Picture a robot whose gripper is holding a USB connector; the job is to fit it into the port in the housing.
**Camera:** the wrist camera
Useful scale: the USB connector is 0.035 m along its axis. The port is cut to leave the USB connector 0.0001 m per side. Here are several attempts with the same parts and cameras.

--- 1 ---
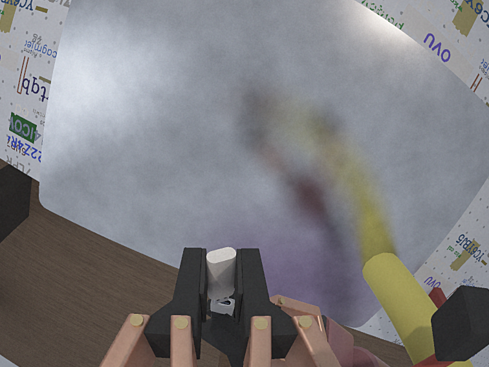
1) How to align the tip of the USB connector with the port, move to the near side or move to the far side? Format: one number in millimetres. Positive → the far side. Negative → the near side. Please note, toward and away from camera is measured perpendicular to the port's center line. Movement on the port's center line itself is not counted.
3.6

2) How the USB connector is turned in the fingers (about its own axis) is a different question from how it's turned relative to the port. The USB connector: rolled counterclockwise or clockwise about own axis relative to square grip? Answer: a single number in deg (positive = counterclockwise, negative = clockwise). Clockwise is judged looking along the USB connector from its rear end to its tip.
20

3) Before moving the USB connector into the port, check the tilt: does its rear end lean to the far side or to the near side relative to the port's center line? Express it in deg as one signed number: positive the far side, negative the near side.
0
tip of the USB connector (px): (220, 300)
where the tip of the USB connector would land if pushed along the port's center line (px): (220, 307)
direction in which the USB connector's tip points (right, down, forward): [-0.01, 0.76, 0.65]

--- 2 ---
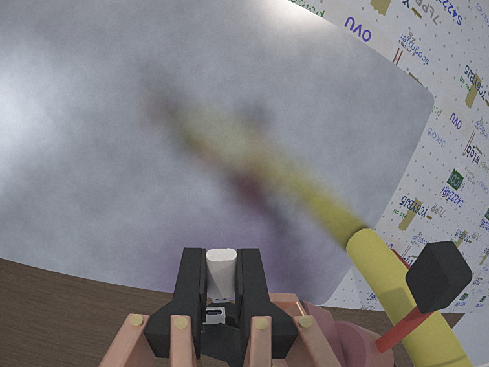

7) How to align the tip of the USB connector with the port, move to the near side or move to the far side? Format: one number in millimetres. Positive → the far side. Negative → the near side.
-0.8

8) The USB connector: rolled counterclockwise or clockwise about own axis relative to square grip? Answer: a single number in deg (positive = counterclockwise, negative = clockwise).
4

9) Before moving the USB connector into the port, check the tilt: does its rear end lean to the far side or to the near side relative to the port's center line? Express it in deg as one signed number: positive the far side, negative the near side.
0
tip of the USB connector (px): (220, 300)
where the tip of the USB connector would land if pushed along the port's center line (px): (220, 310)
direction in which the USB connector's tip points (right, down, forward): [-0.01, 0.77, 0.64]

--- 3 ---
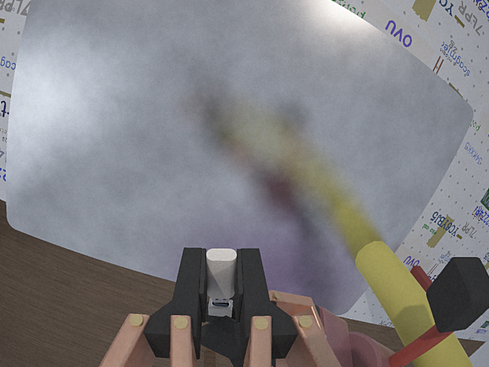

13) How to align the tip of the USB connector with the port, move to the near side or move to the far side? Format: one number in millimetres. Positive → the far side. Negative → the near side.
0.0

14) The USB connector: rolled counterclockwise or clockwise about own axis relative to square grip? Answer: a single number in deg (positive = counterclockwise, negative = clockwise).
0

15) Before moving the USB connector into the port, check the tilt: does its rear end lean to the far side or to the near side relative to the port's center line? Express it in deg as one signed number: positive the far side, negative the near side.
0
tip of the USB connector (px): (220, 300)
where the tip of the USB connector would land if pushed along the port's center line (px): (220, 303)
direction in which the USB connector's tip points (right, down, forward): [-0.01, 0.77, 0.64]

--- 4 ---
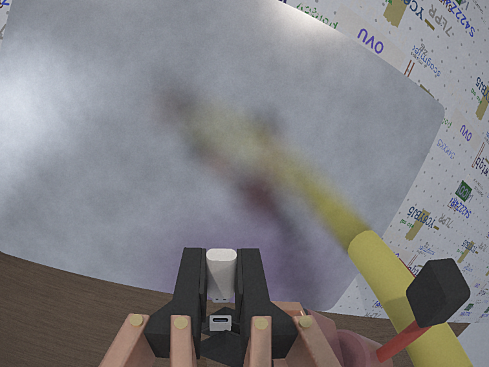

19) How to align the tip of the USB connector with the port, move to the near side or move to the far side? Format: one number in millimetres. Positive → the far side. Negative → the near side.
0.0

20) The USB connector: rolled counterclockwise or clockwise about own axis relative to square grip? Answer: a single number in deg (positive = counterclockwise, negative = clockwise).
0

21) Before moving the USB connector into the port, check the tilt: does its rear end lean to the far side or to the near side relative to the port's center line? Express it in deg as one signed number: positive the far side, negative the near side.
0
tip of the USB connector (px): (220, 300)
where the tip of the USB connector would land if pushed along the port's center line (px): (220, 319)
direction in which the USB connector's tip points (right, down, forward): [-0.01, 0.77, 0.64]

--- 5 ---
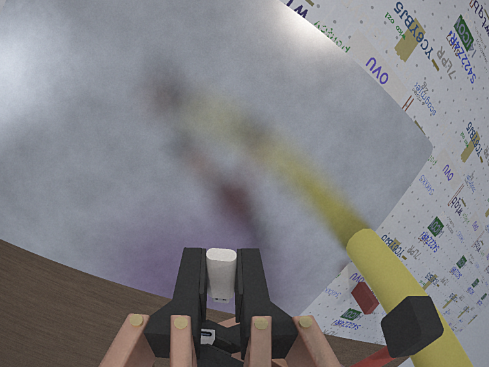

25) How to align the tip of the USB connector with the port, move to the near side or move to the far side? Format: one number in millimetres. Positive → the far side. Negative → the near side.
-9.2

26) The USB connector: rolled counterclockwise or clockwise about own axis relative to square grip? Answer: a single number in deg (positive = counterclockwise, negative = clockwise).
-6
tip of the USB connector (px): (220, 300)
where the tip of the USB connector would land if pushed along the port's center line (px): (212, 321)
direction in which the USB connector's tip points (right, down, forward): [-0.01, 0.77, 0.64]
